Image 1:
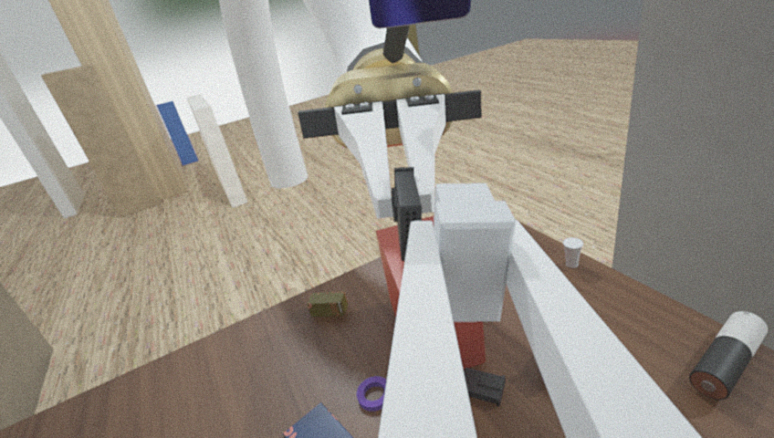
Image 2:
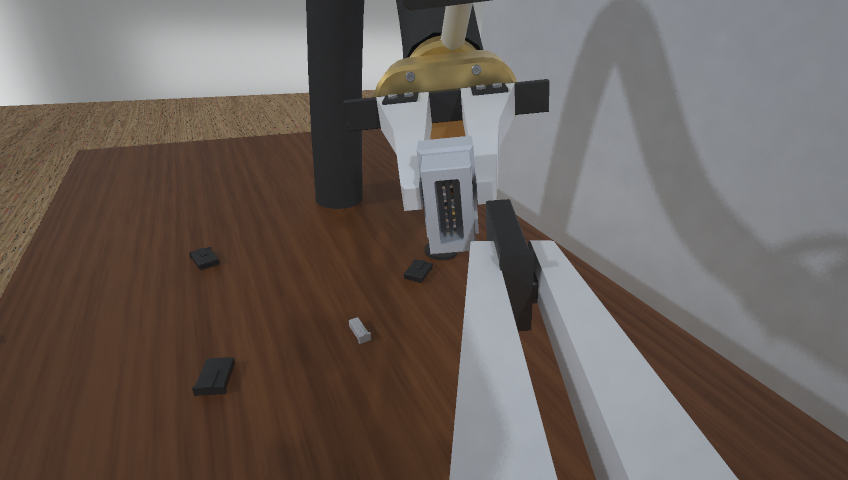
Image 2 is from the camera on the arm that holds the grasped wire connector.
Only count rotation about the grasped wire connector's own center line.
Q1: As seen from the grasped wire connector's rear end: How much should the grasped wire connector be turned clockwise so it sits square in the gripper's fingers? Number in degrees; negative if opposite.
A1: 4.1
